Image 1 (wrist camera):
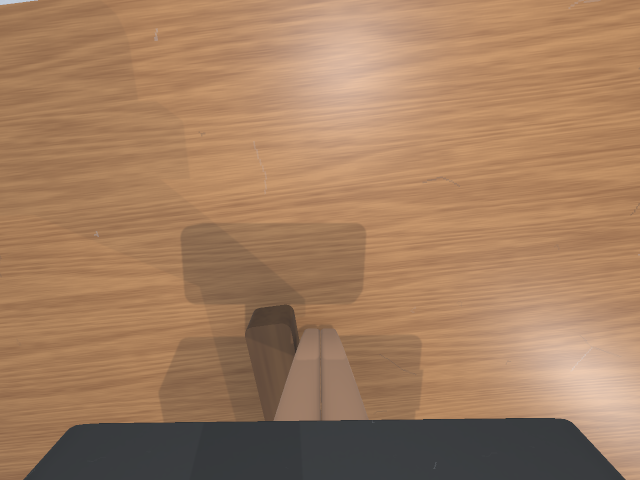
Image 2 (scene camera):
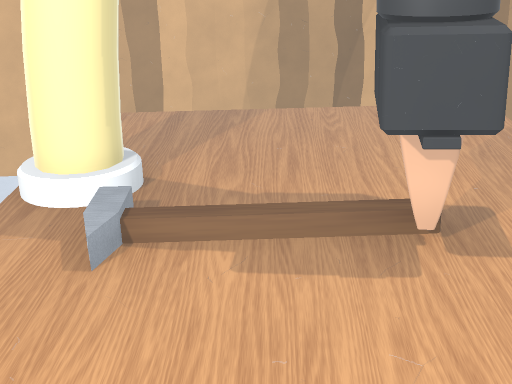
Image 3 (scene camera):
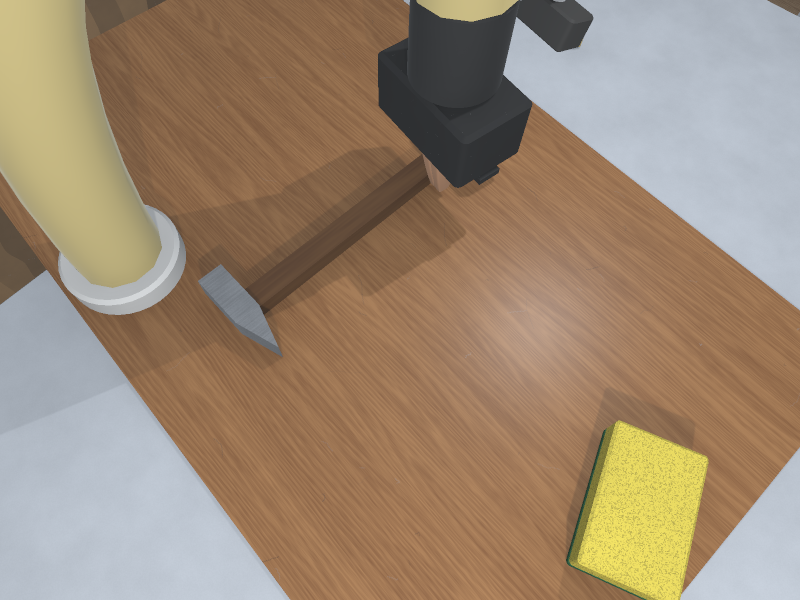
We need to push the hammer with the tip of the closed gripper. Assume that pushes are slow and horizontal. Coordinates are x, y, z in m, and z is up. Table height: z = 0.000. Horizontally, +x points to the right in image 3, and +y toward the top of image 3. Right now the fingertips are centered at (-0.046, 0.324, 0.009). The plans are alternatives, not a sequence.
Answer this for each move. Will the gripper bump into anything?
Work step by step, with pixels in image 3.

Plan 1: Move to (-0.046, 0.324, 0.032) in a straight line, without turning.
Path of the gripper's tip: (439, 185) to (441, 167)
Height above the table: 0.009 m to 0.032 m
Nothing is in the way.
Answer: No

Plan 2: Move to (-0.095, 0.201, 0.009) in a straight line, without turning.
Path of the gripper's tip: (439, 185) to (379, 319)
Height above the table: 0.009 m to 0.009 m
Nothing is in the way.
Answer: No
